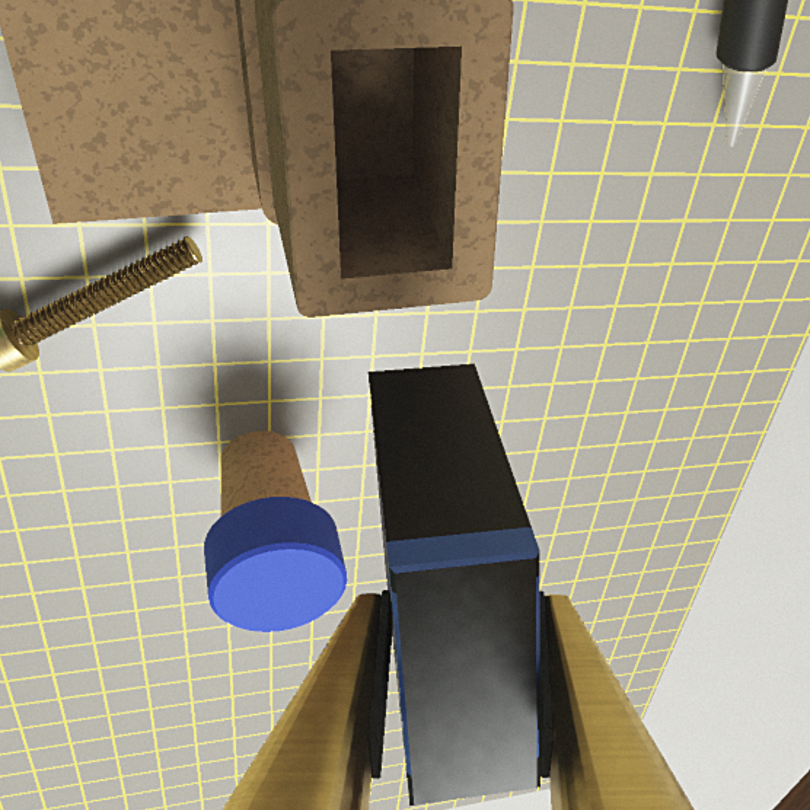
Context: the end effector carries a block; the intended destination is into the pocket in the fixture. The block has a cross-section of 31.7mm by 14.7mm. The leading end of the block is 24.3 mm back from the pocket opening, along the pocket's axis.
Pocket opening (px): (397, 170)
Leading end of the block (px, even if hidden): (427, 467)
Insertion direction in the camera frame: [-0.28, -0.68, 0.68]
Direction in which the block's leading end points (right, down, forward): [-0.18, -0.46, 0.87]
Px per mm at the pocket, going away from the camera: 6.5
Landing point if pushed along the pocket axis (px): (394, 363)
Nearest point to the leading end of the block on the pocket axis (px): (437, 268)
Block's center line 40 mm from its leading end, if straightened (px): (501, 699)

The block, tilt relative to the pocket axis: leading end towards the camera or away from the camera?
Away

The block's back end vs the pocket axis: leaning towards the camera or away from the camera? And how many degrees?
Towards, 18 deg

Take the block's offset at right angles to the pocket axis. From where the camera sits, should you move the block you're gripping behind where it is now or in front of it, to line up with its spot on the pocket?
In front

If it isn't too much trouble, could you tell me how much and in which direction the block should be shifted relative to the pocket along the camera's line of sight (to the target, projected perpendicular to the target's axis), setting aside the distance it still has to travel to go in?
33 mm toward the camera

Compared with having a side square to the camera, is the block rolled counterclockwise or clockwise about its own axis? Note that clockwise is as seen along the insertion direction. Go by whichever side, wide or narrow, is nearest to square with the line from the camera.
Clockwise

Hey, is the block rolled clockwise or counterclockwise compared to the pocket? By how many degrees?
Counterclockwise, 2 deg

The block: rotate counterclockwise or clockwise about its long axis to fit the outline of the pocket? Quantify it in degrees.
Clockwise, 2 deg

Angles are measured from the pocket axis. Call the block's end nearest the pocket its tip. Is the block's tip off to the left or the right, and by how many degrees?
The right, 2°
